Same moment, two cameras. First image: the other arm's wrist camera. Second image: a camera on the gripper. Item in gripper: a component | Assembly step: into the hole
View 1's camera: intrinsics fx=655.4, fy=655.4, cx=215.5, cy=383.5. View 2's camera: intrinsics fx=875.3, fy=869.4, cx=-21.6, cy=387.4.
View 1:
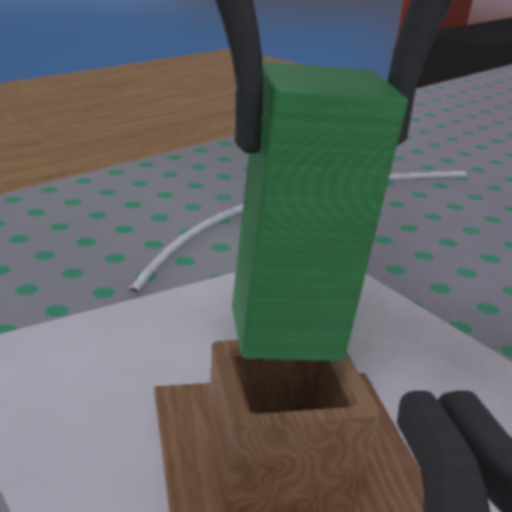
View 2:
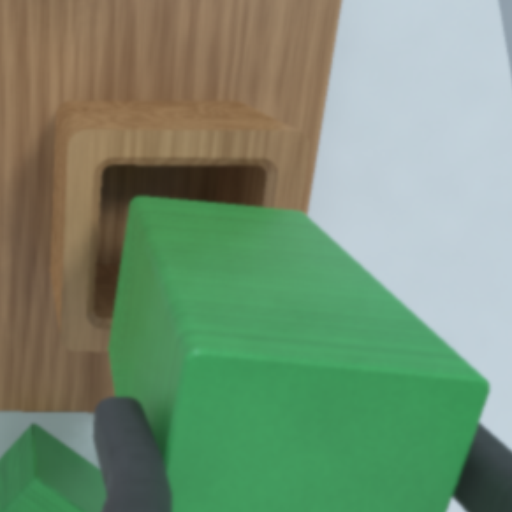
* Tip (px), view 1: [285, 332]
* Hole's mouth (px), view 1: [290, 376]
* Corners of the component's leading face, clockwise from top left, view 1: [232, 305], [323, 308], [344, 361], [242, 358]
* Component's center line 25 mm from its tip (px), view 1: [296, 270]
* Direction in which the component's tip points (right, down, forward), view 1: [-0.08, 0.80, 0.59]
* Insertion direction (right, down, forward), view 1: [-0.03, 0.80, 0.60]
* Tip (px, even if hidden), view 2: [203, 286]
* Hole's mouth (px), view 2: [178, 247]
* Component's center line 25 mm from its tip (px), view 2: [223, 326]
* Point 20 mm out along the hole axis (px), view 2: [195, 273]
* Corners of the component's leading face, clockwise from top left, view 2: [133, 197], [304, 213], [268, 368], [109, 353]
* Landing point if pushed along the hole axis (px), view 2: [188, 263]
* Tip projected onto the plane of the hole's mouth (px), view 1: [281, 370]

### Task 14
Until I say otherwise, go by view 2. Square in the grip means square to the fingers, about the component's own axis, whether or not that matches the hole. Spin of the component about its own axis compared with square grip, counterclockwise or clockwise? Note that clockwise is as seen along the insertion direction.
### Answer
Clockwise

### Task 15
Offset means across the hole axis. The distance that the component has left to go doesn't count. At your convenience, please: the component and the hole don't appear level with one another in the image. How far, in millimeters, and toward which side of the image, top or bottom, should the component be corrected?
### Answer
Toward the top, 3.8 mm

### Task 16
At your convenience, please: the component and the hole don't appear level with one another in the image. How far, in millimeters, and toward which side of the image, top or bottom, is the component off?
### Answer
Toward the bottom, 3.8 mm

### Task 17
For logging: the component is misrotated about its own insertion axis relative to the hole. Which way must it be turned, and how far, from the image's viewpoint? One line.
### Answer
counterclockwise 4.2 degrees

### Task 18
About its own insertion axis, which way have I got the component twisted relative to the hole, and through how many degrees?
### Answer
Clockwise, through 4.2 degrees.

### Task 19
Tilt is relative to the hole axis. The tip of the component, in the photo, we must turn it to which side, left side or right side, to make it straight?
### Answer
left

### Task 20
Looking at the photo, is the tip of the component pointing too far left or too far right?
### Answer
It's pointing too far right.
